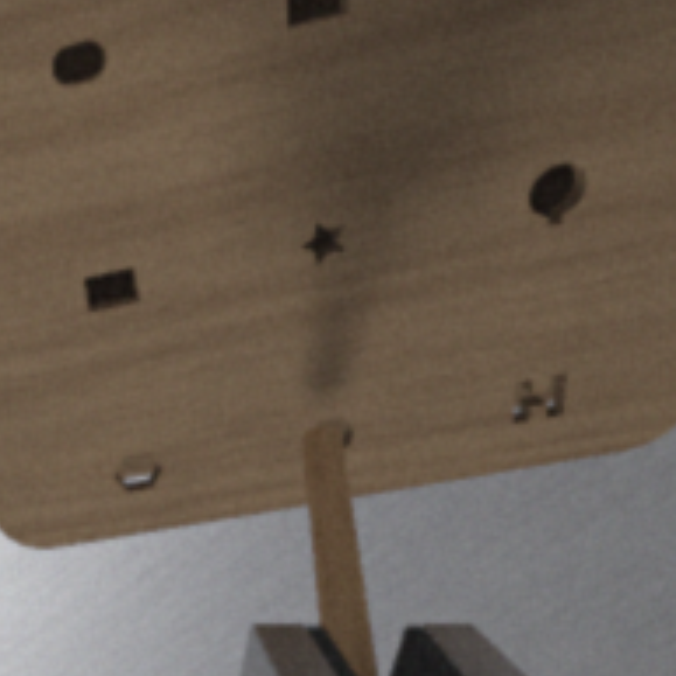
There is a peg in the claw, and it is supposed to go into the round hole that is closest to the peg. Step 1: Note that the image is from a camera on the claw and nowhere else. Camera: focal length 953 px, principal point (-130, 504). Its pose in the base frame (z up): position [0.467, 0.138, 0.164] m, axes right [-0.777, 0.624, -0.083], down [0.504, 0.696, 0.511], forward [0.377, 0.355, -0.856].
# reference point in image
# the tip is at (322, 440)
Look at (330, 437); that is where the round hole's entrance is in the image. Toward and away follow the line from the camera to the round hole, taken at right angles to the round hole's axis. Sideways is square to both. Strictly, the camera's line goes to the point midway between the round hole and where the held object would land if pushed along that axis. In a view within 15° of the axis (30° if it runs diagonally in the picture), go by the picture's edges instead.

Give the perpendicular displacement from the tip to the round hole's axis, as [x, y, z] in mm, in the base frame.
[-1.7, 6.1, 0.0]
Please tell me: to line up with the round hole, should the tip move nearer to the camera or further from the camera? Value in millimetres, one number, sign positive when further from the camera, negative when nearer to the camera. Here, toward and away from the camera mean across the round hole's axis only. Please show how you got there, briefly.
Tip at (322, 440), round hole at (330, 437)
Gap along the axis ≈ 9.0 mm
Pushed straight in, it lands at (305, 417)
Its miss has a component of 30.4 px nearer to the camera
Scale that way ≈ 4.94 px/mm
Offset = 30.4 / 4.94 = 6.2 mm
So: 6.2
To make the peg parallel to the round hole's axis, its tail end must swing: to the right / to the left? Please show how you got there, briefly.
Tip at (322, 440)
30 mm back along its center line: (336, 556)
If it were straight, that would be at (392, 538)
The difference has a component of 55.9 px to the left
At about 7.72 px/mm, that's 55.9 / 7.72 = 7.2 mm
Its tail end leans asin(7.2 / 30) = 14° that way, so its tip points to the right
So: Right
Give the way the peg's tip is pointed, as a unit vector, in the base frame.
[-0.24, 0.03, -0.97]
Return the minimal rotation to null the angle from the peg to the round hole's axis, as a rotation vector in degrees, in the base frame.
[-2, -14, 0]
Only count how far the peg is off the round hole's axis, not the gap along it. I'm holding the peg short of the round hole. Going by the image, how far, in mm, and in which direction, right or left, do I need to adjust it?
1.4 mm, right
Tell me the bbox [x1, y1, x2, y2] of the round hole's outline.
[308, 418, 353, 455]
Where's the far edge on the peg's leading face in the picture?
(331, 453)
